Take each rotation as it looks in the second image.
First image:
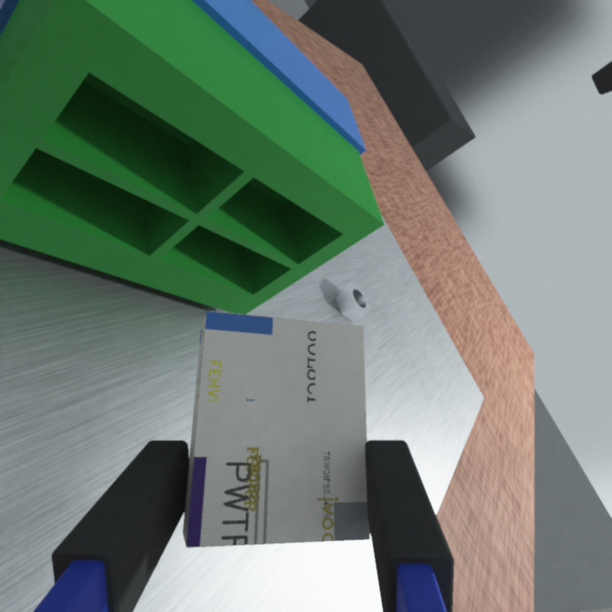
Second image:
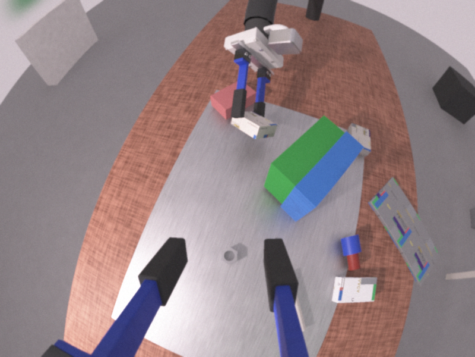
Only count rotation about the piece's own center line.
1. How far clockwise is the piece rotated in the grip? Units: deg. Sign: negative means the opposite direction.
-20

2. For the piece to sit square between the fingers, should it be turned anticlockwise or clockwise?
clockwise
